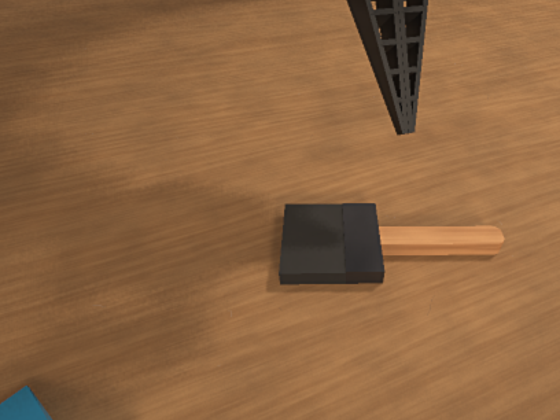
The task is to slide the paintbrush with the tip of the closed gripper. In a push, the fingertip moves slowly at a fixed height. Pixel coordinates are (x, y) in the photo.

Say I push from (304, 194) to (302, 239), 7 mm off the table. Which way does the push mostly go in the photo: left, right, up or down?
down

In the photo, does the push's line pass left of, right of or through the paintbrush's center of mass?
Left of it

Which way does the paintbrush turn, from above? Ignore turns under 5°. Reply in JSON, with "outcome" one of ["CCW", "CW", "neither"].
{"outcome": "CCW"}
